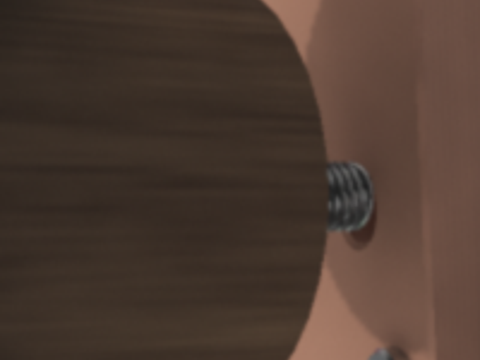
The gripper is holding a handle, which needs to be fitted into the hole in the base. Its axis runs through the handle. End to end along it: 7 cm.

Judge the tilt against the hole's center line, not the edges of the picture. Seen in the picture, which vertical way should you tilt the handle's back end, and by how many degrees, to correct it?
Down, 3°

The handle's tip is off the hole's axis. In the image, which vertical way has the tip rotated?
Down

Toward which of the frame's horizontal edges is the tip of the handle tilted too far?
Toward the bottom edge

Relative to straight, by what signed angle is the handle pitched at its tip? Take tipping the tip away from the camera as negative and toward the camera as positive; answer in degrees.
-11°

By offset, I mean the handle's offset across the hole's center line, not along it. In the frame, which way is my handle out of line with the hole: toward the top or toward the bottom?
top

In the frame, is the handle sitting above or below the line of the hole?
Above

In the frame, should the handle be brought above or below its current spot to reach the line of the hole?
Below

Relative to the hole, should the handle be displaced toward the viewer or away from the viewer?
Away from the viewer

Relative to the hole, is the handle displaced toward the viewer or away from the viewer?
Toward the viewer

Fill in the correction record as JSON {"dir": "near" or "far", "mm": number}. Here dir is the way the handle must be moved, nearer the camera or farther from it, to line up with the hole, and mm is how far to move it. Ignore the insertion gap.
{"dir": "far", "mm": 1.1}
